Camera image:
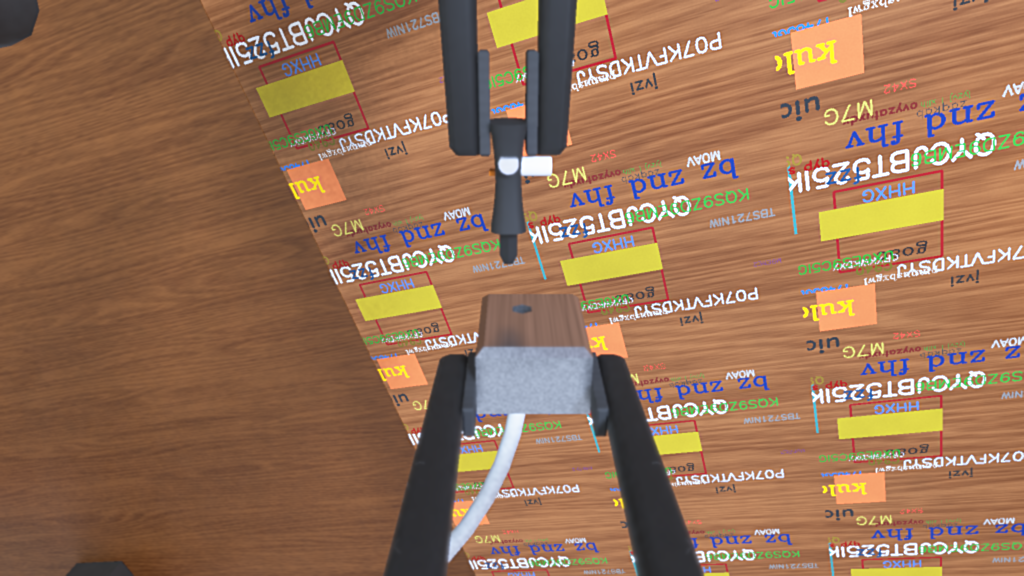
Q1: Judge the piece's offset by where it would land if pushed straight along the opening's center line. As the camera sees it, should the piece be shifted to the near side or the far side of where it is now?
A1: the near side
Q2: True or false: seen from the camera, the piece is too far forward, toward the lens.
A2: False
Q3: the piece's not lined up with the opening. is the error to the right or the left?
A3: to the left
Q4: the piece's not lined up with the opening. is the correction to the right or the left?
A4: to the right
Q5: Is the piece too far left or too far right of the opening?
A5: left
